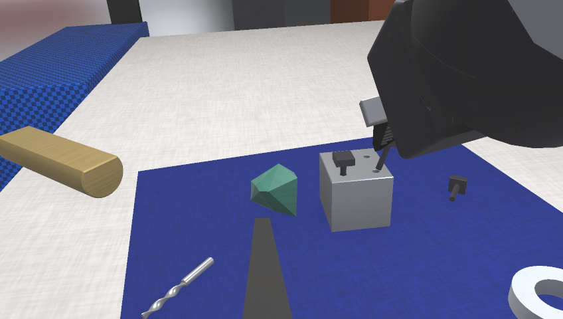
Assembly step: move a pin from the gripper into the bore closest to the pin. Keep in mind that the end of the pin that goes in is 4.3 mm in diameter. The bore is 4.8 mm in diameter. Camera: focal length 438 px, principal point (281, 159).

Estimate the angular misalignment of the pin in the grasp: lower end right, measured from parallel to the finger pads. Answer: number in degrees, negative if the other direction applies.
-26
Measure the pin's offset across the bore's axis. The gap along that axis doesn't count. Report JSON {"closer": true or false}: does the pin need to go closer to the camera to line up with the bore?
{"closer": true}
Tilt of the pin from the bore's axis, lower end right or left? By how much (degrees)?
Left, 17 deg
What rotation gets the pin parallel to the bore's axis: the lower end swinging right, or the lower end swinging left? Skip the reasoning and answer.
Right
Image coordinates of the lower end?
(378, 168)
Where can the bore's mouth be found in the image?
(375, 171)
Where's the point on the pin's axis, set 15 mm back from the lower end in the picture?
(385, 151)
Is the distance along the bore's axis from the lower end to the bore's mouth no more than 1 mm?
Yes
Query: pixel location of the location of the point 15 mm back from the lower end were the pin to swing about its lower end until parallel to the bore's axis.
(379, 150)
